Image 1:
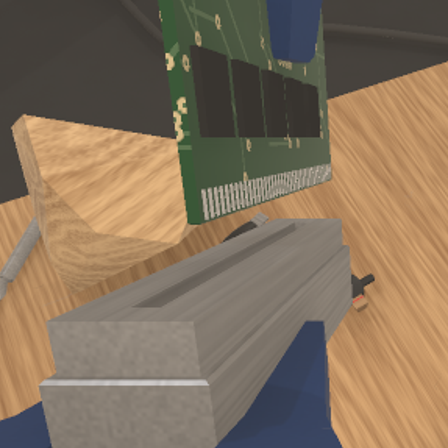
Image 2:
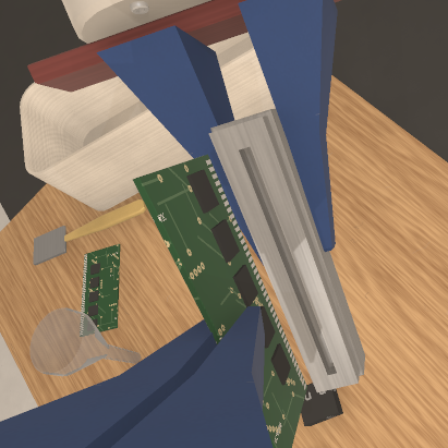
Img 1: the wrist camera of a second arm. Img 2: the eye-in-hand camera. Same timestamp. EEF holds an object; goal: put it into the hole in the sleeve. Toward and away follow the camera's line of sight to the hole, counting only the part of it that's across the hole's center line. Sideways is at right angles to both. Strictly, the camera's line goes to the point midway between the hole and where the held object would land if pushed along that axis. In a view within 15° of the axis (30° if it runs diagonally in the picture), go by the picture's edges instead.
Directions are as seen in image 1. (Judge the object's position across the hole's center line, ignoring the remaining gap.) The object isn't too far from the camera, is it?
No, it isn't.
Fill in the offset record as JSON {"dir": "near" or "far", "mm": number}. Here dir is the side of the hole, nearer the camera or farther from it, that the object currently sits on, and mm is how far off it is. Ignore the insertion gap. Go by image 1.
{"dir": "near", "mm": 4.9}
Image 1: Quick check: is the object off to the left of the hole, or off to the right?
It's off to the right.
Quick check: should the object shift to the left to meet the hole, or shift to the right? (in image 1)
It should shift to the left.
